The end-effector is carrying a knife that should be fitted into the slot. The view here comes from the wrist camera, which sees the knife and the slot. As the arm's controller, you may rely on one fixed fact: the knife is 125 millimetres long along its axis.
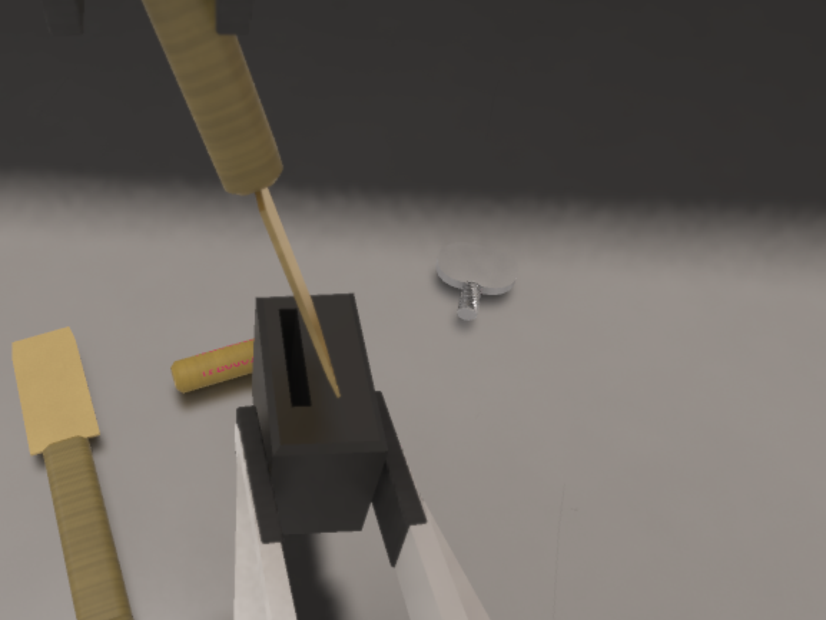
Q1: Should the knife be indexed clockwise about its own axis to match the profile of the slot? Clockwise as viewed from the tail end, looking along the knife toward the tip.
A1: Yes
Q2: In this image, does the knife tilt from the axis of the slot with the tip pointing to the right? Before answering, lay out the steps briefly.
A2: Tip at x=328, y=359
50 mm back along its center line: x=261, y=192
If it were straight, that would be at x=355, y=203
The difference has a component of 96.0 px to the left
At about 5.28 px/mm, that's 96.0 / 5.28 = 18.2 mm
Its tail end leans asin(18.2 / 50) = 21° that way, so its tip points to the right
Final answer: Yes
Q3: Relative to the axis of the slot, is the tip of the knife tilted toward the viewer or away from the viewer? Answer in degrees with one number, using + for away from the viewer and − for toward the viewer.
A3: -5
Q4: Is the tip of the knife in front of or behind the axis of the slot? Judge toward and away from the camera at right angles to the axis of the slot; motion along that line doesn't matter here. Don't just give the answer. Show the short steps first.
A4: Tip at x=328, y=359, slot at x=294, y=355
Gap along the axis ≈ 8.2 mm
Pushed straight in, it lands at x=324, y=378
Its miss has a component of 18.7 px toward the viewer
Scale that way ≈ 3.3 px/mm
Offset = 18.7 / 3.3 = 5.7 mm
Final answer: In front
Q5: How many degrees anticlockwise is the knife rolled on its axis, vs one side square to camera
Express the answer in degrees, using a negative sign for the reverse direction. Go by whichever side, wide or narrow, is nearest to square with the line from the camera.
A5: -4
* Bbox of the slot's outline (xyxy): [278, 308, 311, 407]
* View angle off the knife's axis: 44°
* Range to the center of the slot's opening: 19.2 cm
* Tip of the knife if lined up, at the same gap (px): x=296, y=335
